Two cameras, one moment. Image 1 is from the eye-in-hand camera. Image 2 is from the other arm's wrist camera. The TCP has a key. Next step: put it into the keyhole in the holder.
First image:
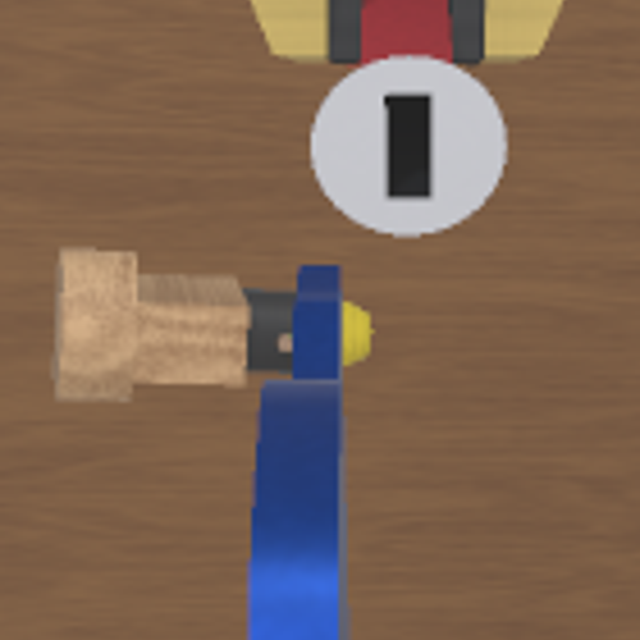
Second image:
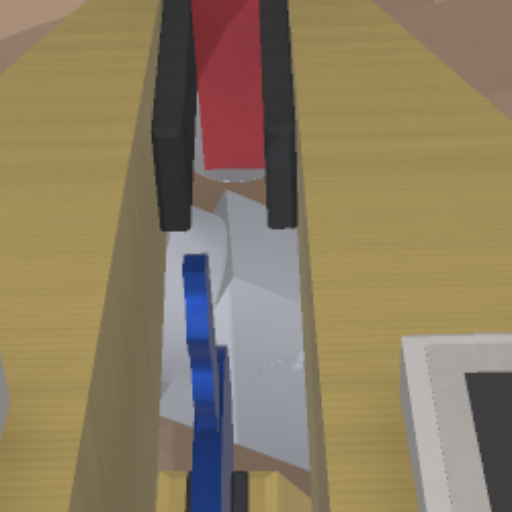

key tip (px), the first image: (320, 281)
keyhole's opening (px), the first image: (408, 146)
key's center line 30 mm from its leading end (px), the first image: (311, 556)
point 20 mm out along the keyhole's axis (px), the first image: (413, 280)
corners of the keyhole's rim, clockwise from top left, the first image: (384, 94), (431, 93), (431, 198), (386, 199)
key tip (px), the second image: (194, 263)
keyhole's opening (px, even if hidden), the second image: (236, 130)
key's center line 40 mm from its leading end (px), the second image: (213, 462)
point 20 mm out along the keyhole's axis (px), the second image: (244, 257)
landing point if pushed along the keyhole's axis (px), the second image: (181, 133)
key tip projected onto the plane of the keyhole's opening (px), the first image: (324, 143)

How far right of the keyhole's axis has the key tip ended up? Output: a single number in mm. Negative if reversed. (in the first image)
-5.6

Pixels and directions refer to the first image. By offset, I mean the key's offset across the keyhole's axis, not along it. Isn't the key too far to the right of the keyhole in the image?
No

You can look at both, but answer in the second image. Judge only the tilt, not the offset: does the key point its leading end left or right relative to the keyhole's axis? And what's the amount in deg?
0 degrees
